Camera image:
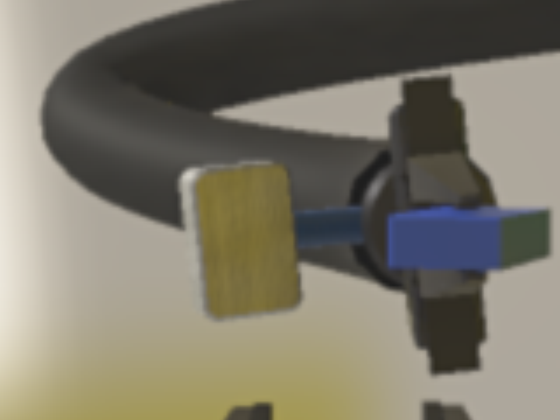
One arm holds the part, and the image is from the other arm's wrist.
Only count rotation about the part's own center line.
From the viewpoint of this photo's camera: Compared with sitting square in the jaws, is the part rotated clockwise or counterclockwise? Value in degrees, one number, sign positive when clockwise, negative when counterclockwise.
+6

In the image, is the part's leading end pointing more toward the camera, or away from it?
toward
